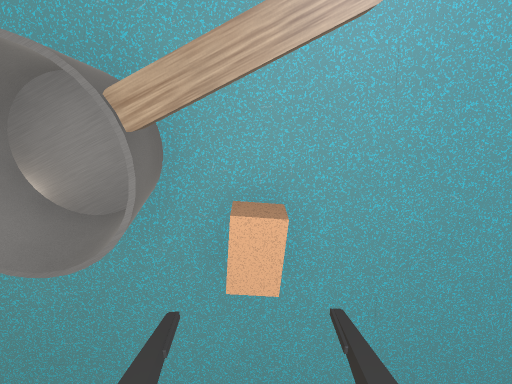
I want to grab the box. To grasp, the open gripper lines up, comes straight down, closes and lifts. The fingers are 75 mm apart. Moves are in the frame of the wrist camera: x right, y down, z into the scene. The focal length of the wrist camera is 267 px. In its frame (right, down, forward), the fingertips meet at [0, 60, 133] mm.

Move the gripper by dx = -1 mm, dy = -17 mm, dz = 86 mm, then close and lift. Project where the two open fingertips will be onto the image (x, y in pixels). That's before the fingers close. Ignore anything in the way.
[208, 245] and [299, 243]

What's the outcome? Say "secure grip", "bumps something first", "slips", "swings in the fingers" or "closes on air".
secure grip

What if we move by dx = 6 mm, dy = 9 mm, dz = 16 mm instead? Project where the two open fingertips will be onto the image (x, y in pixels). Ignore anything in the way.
[198, 317] and [332, 314]

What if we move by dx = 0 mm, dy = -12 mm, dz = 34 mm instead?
[195, 269] and [314, 267]

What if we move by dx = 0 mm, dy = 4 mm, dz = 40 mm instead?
[197, 291] and [312, 289]

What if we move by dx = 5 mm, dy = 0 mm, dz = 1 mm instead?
[189, 313] and [338, 310]

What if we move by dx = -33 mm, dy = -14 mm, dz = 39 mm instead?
[146, 265] and [262, 263]

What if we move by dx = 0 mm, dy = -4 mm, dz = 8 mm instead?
[184, 299] and [325, 296]

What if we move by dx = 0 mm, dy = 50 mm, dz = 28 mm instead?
[193, 376] and [316, 373]
